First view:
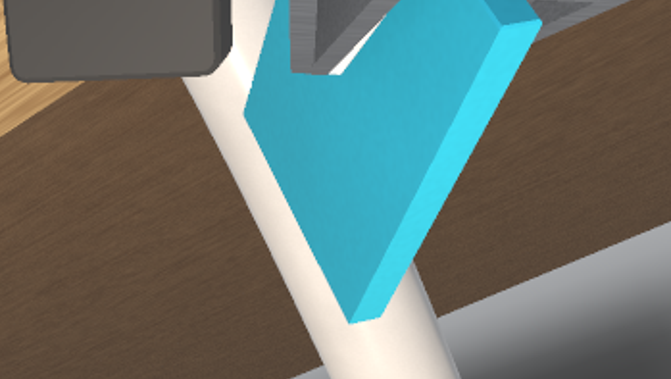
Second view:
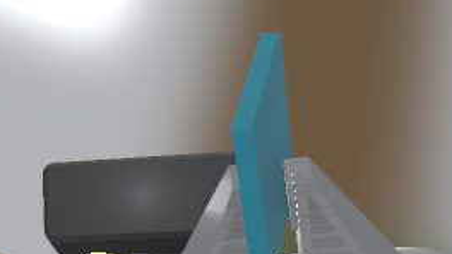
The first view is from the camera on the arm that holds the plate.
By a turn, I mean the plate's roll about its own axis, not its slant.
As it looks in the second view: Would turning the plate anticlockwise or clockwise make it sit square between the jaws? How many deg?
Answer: Anticlockwise, 15°

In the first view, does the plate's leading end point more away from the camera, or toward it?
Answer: Away

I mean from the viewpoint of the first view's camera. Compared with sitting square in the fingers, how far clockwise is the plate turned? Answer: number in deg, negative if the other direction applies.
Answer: -15

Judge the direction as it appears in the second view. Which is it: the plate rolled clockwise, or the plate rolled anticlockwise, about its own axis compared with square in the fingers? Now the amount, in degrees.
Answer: Clockwise, 15°
